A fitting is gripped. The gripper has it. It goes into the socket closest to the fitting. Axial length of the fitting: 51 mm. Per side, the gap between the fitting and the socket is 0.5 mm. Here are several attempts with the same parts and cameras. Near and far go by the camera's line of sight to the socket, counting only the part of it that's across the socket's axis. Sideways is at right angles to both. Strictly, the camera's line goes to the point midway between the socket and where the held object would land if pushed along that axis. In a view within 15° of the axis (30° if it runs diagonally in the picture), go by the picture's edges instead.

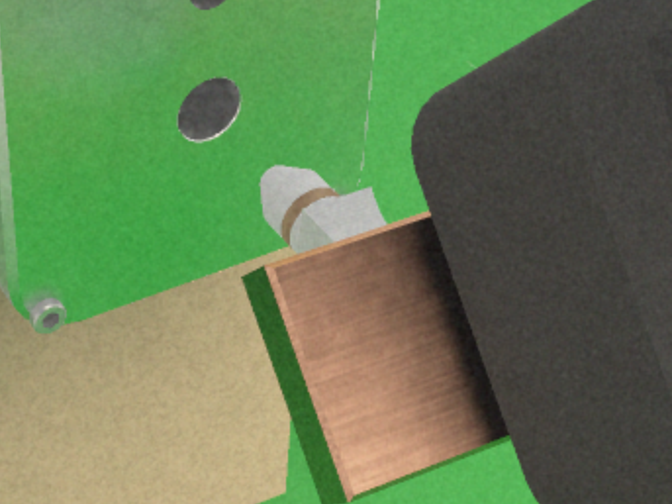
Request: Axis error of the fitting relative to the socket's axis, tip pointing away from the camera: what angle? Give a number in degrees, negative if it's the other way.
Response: 0
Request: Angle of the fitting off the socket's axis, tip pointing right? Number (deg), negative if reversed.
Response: 0
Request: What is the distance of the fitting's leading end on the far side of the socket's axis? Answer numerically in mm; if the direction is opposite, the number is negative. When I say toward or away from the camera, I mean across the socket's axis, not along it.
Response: -2.4
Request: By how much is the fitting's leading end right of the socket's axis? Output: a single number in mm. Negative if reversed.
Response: -0.3
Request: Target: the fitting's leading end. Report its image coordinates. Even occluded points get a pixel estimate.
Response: (273, 178)
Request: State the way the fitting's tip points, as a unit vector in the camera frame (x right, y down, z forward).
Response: [-0.44, -0.62, 0.65]
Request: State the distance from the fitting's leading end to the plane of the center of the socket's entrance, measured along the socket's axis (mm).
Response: 21.1 mm

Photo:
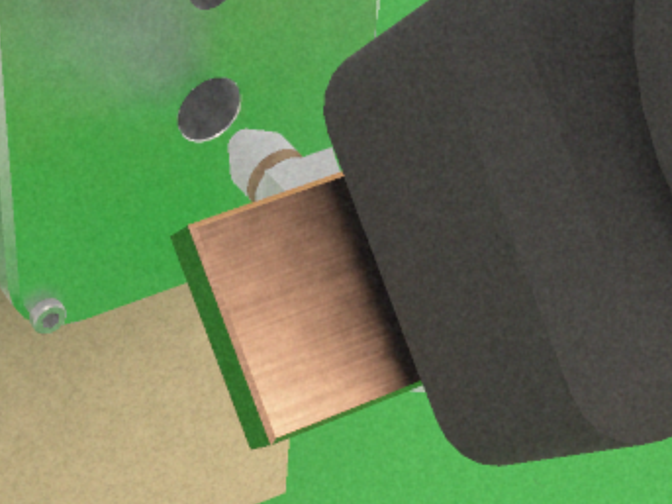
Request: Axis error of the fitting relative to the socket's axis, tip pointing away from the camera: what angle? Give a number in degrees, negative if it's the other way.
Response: 0
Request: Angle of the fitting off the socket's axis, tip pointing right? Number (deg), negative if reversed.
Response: 0
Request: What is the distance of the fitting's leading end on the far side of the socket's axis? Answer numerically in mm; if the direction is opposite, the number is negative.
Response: -0.1
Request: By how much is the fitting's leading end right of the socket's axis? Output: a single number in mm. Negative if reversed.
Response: 0.1
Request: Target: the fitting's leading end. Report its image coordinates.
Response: (241, 142)
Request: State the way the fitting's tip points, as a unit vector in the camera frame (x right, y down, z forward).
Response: [-0.43, -0.62, 0.65]
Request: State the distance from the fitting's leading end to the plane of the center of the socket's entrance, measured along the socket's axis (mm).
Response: 9.4 mm

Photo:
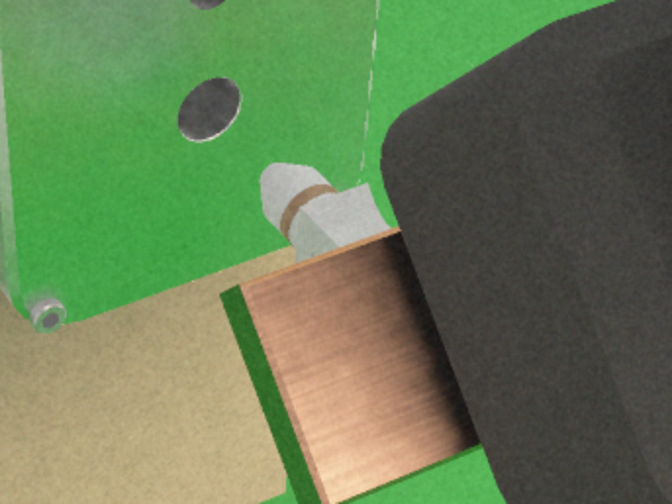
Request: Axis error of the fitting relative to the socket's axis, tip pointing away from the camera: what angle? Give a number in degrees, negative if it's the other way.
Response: 0
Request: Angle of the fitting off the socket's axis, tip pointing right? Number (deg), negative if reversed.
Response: 0
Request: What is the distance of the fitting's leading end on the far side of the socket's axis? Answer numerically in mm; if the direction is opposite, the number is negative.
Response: 0.0
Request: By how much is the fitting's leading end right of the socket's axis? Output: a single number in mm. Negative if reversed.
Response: 0.0
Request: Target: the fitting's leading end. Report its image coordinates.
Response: (273, 175)
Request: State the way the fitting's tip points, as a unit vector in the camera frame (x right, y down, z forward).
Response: [-0.43, -0.62, 0.65]
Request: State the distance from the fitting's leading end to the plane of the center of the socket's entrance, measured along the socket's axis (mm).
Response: 18.5 mm

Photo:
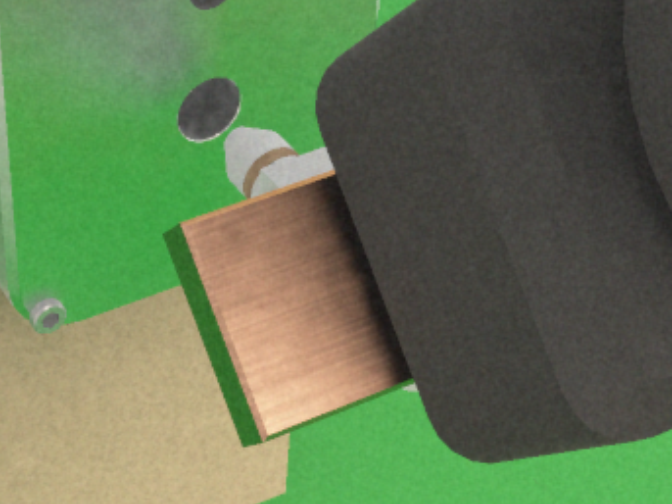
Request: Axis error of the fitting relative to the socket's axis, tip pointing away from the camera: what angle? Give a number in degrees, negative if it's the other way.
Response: 0
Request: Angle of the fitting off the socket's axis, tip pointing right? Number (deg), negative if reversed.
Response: 0
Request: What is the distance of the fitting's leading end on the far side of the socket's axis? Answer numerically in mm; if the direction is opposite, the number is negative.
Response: -0.4
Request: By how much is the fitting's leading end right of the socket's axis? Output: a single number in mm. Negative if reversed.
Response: -0.1
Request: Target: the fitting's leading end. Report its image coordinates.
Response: (237, 139)
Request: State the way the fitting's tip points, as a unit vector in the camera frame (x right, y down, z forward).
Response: [-0.43, -0.63, 0.65]
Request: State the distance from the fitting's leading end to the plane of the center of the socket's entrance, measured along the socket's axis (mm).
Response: 8.9 mm

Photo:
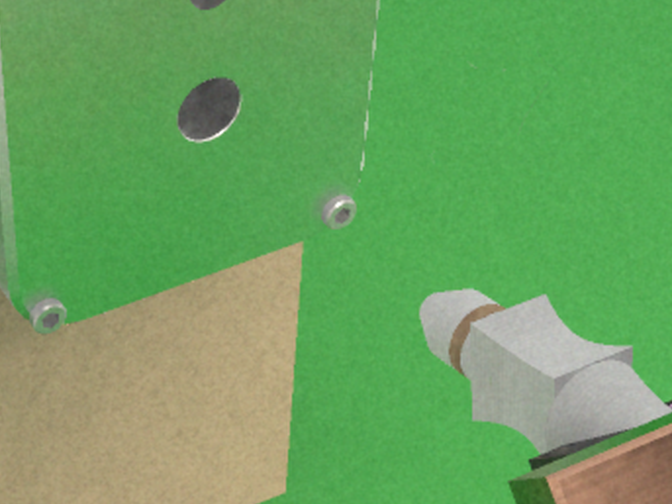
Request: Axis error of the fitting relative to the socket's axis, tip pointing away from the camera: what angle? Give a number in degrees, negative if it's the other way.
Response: 11
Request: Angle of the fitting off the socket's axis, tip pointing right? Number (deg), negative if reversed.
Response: -8
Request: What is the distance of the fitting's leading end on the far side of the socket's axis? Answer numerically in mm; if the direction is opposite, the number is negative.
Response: -2.5
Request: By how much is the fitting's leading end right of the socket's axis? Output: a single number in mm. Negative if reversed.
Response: 2.9
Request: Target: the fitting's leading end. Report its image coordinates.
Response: (434, 308)
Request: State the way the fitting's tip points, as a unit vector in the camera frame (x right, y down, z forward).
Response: [-0.42, -0.44, 0.80]
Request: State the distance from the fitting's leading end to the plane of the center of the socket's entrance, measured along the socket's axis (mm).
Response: 56.6 mm

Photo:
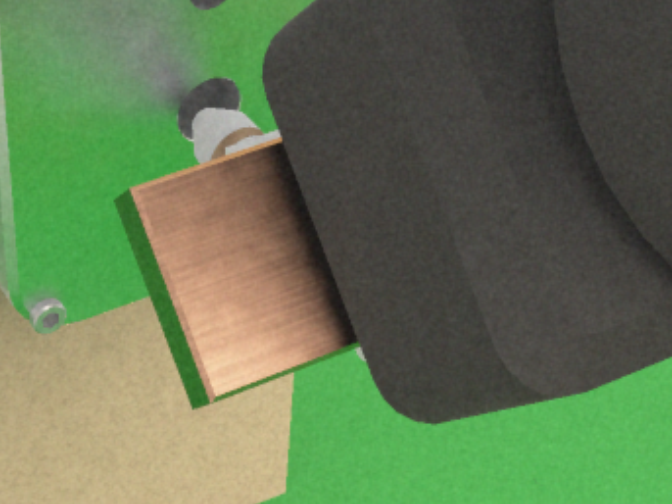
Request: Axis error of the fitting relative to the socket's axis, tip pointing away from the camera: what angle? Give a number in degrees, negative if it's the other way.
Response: 0
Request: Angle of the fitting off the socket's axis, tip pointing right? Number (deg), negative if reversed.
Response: 0
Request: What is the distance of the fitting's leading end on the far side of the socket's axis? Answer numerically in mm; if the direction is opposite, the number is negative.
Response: -2.0
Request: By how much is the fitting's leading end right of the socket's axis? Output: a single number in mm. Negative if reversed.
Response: -1.6
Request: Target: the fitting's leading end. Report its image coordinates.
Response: (205, 120)
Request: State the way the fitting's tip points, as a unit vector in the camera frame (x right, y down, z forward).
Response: [-0.43, -0.62, 0.65]
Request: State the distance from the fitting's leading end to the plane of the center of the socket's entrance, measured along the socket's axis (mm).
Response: 2.9 mm
